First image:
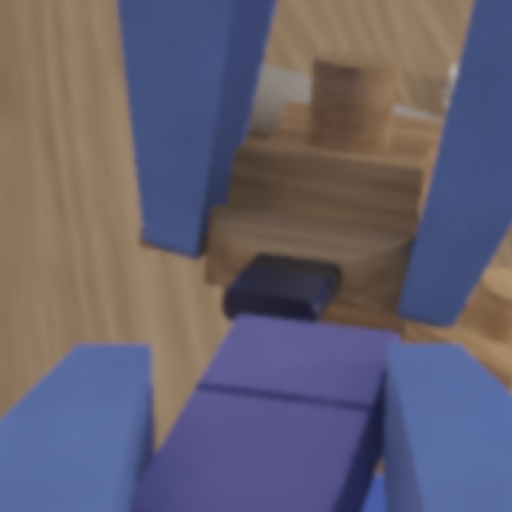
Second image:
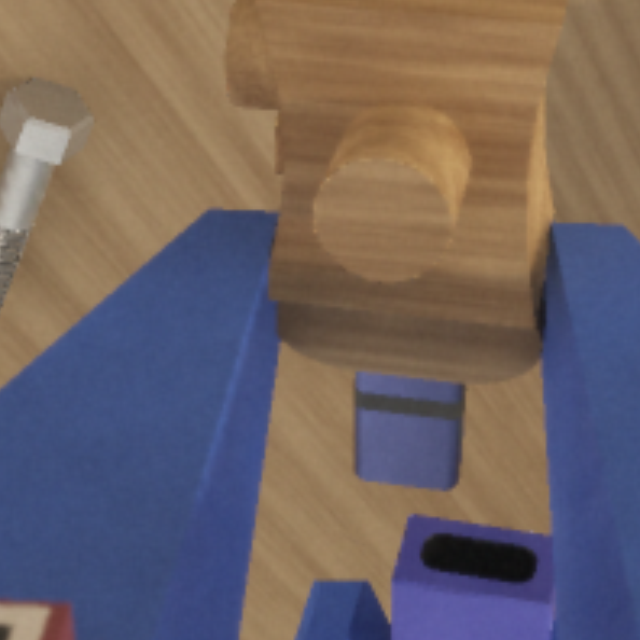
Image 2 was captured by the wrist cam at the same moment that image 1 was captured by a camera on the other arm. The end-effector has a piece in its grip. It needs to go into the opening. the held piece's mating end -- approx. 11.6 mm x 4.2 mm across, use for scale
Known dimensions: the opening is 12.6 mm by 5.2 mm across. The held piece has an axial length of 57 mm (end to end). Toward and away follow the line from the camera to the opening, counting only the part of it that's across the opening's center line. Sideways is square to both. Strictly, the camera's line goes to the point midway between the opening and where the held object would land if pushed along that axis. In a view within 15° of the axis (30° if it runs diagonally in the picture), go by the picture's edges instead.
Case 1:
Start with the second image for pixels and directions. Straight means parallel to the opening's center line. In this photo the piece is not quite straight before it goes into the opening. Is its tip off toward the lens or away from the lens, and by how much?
Toward the lens, 7°

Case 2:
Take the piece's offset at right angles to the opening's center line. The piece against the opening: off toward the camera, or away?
away

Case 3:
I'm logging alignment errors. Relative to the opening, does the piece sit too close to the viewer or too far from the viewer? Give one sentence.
It sits too far from the viewer.

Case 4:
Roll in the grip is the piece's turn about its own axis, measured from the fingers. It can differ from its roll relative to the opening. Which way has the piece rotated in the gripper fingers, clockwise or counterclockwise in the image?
Clockwise

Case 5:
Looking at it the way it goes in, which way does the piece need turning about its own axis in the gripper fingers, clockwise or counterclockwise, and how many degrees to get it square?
8° counterclockwise
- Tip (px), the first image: [268, 311]
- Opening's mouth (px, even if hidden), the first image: [317, 365]
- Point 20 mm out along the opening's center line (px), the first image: [353, 286]
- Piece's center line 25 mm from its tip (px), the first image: [314, 249]
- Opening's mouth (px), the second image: [478, 557]
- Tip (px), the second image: [406, 474]
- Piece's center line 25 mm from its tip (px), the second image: [414, 275]
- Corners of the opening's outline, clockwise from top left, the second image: [428, 531], [537, 549], [531, 584], [419, 566]
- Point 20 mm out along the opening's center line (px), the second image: [485, 428]
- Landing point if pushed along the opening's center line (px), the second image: [406, 545]
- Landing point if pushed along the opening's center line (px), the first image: [242, 357]

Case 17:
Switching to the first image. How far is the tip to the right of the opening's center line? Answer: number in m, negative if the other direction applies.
-0.008

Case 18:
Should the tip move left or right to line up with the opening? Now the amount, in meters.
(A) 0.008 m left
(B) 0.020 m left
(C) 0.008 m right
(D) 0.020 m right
C
